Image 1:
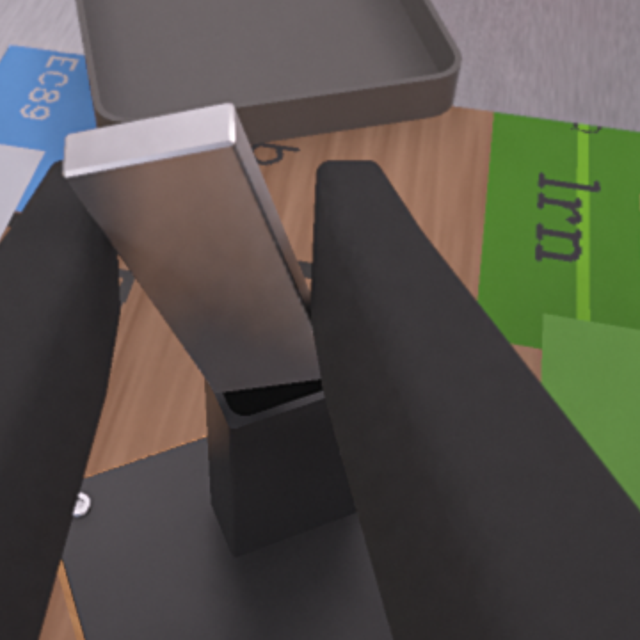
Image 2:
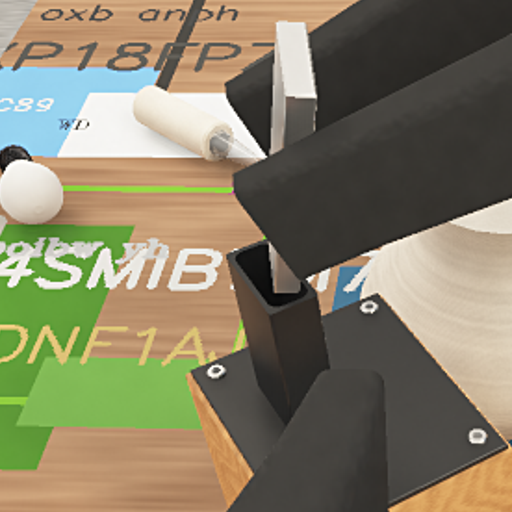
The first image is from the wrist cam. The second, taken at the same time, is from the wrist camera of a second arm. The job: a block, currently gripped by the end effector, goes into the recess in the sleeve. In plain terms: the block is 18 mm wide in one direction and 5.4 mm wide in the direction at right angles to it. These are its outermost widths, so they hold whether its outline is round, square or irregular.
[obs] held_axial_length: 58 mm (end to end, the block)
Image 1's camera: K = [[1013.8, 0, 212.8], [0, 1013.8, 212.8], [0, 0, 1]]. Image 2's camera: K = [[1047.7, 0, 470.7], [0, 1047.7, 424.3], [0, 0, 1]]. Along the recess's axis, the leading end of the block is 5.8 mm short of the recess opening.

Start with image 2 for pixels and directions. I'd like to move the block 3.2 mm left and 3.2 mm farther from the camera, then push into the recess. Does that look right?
No. Tilt the block's top 8.9 deg left and 14.9 deg farther from the camera, pivoting on its lower end. Roll it 20.6 deg counterclockwise, as seen from its top. Then make that move, and guide it straight in.
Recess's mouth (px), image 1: x=291, y=372
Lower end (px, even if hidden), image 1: x=273, y=368
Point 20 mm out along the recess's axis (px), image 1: x=296, y=289
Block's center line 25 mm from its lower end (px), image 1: x=229, y=289
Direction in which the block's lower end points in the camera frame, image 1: [0.27, 0.53, 0.81]
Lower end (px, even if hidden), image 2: x=282, y=260
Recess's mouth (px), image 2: x=270, y=274
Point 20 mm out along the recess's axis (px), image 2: x=255, y=201
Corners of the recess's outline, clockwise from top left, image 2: x=231, y=255, x=269, y=240, x=311, y=294, x=272, y=310
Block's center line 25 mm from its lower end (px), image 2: x=287, y=183
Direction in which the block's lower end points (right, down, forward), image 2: [-0.19, 0.48, 0.86]
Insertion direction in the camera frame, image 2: [0.02, 0.66, 0.75]
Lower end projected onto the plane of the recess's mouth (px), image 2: x=286, y=280
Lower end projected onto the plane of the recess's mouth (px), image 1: x=272, y=391

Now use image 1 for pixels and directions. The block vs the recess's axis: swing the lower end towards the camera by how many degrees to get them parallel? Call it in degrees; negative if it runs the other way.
11.1

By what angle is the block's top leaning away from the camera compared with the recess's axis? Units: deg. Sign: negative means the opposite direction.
-11.1
